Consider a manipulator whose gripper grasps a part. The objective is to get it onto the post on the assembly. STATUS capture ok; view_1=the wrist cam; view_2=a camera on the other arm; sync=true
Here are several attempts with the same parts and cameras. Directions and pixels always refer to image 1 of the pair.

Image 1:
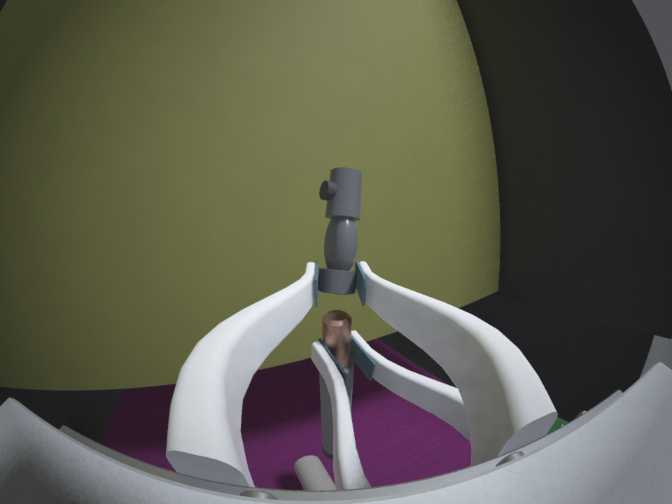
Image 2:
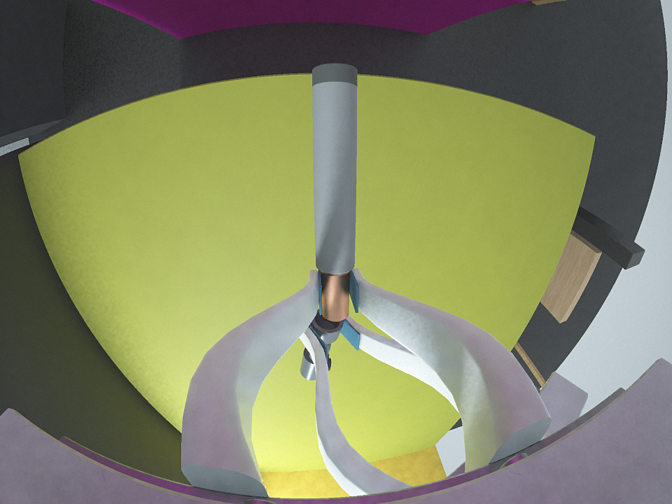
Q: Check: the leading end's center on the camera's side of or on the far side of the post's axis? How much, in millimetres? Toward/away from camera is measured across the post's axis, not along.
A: Far side, 9.7 mm
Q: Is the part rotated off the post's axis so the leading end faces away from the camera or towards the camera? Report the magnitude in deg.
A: Towards, 17 deg

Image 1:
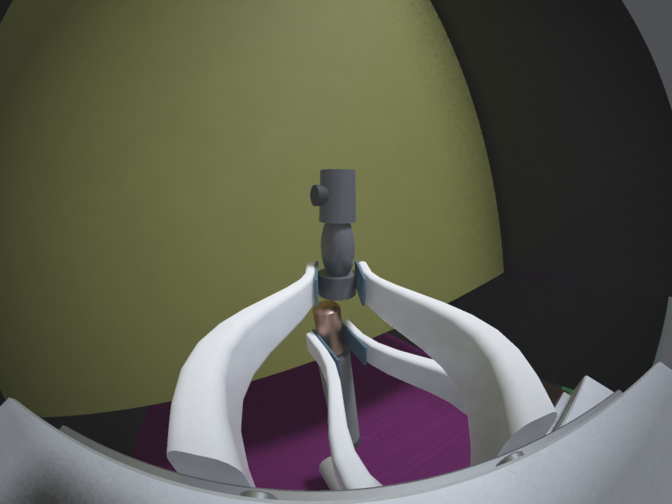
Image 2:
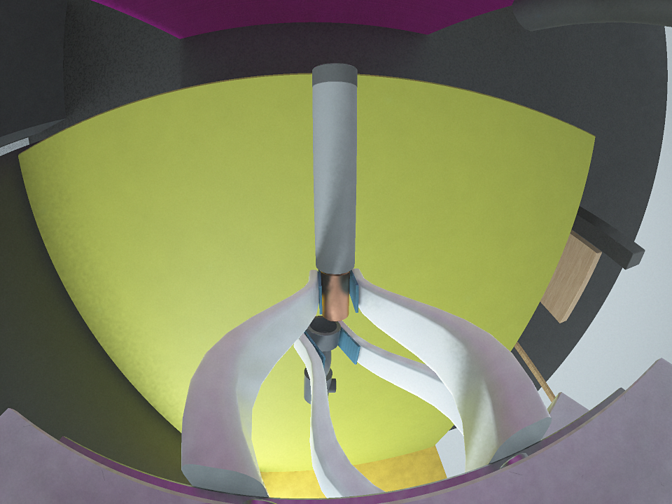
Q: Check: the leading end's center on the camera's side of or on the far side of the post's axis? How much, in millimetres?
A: Far side, 1.8 mm
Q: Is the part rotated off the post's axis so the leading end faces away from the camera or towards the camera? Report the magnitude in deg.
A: 0 deg

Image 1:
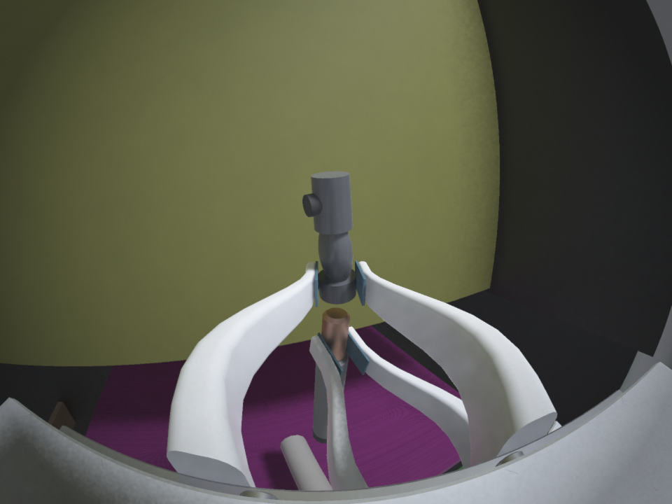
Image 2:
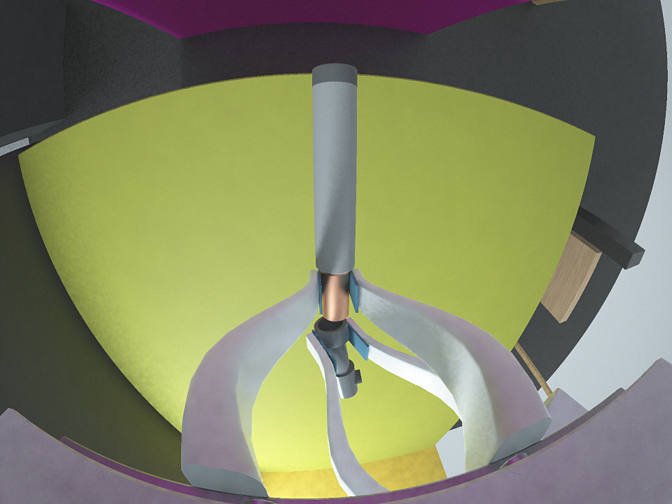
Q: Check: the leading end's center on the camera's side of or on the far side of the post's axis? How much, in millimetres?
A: Far side, 5.9 mm
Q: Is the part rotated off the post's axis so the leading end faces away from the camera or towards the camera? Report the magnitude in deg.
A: Away, 7 deg

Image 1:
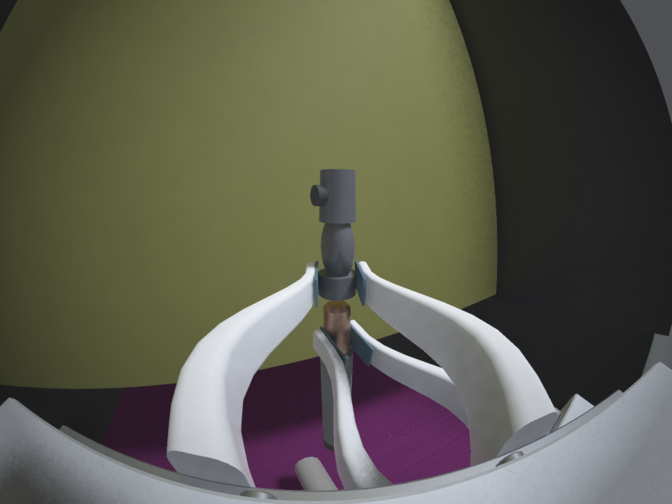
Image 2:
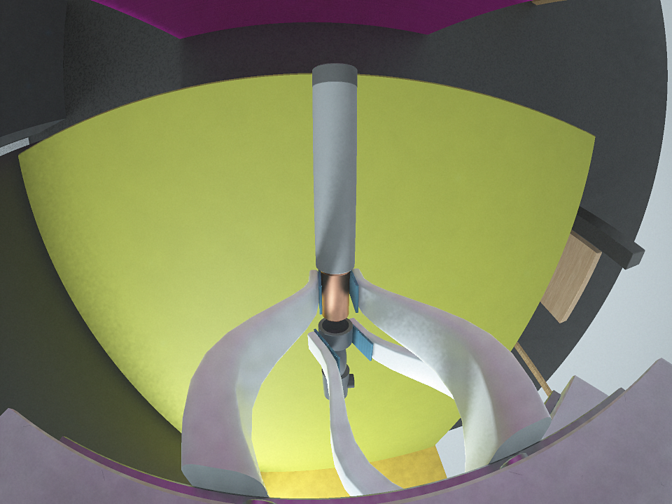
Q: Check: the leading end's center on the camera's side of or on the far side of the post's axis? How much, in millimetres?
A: 0.0 mm
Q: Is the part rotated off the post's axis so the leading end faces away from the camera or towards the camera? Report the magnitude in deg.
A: 0 deg

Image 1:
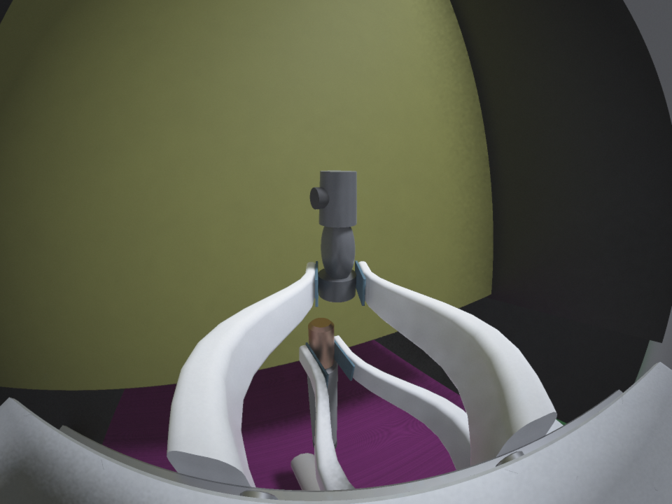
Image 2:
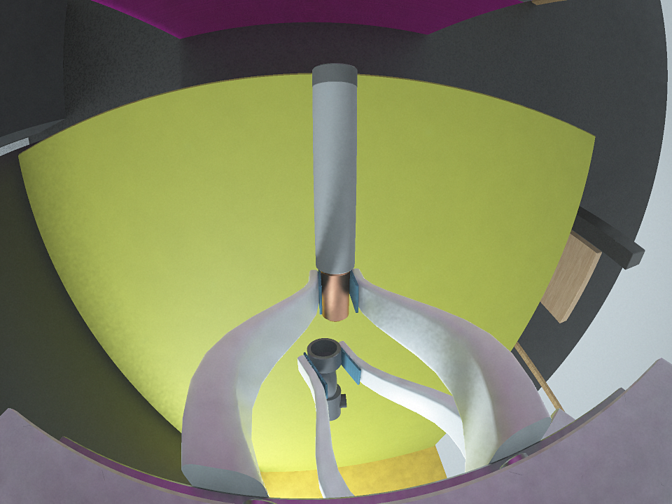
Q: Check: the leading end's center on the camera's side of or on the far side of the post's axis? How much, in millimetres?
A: Camera's side, 1.6 mm
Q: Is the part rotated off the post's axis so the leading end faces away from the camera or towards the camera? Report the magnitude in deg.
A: Away, 3 deg

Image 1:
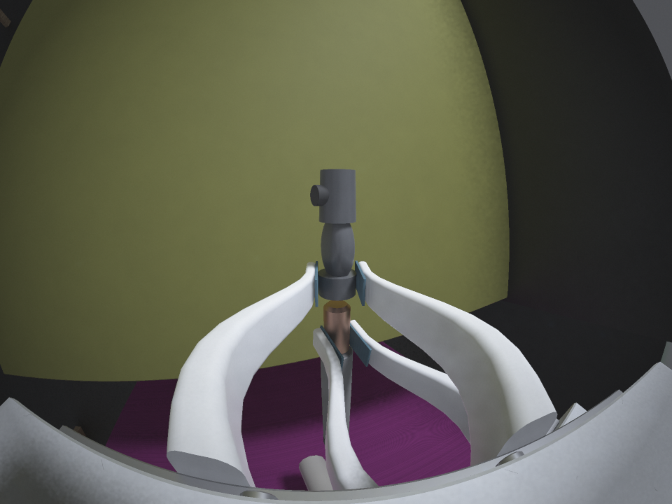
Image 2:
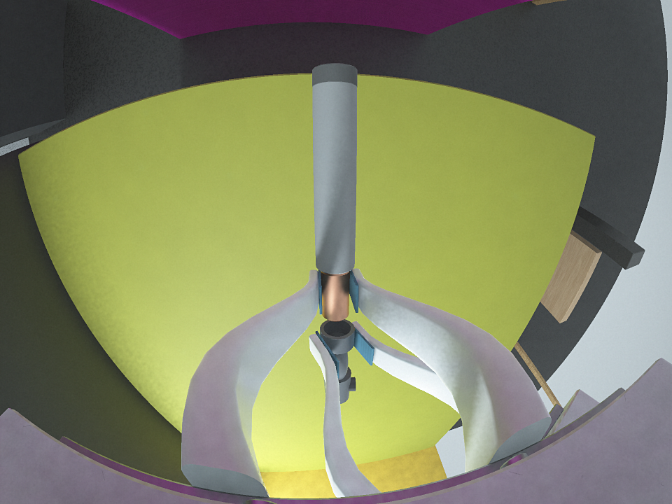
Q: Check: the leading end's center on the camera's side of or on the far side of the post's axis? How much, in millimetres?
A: Camera's side, 2.1 mm
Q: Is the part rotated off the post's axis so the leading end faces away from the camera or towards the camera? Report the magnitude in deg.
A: 0 deg
